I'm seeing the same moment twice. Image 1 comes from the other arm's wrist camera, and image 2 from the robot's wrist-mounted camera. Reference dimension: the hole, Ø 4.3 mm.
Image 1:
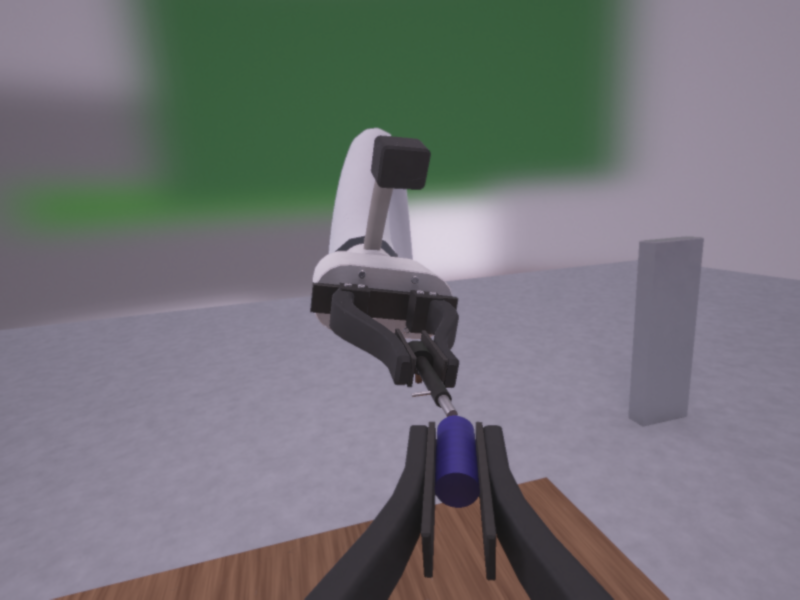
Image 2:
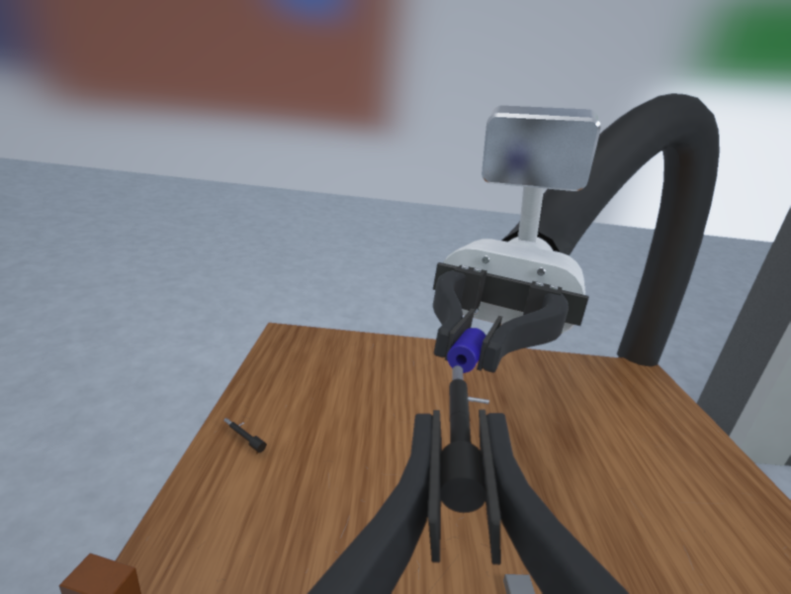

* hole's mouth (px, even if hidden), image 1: (455, 430)
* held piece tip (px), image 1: (452, 415)
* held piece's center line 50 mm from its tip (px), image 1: (418, 358)
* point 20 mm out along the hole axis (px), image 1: (454, 394)
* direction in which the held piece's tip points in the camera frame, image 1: [0.19, 0.24, -0.95]
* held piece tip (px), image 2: (457, 370)
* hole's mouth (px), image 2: (461, 359)
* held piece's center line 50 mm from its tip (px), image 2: (461, 472)
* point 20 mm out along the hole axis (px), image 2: (447, 380)
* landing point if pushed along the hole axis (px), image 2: (463, 361)
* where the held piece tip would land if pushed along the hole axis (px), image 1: (452, 432)
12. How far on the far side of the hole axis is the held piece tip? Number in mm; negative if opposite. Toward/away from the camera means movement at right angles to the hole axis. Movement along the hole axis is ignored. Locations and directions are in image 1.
1
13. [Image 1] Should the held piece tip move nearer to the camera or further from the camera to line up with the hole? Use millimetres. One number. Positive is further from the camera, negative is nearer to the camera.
-1
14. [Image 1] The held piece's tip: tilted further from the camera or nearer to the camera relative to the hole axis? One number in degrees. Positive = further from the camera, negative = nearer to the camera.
-5
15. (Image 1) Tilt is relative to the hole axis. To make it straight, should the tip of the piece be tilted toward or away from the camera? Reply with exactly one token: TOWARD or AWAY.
AWAY
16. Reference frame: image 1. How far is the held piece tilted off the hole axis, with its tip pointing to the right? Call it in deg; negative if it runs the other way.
17
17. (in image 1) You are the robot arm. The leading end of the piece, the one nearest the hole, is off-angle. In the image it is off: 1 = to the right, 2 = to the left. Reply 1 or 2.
1
